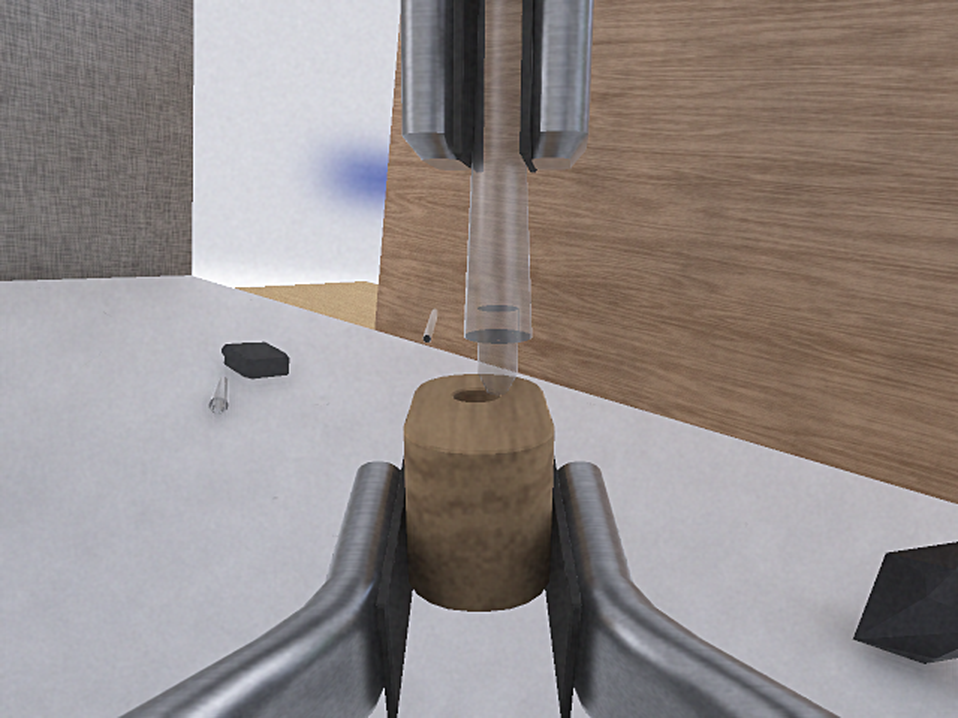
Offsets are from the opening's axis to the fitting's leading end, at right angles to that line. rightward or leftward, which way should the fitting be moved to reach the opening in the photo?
leftward
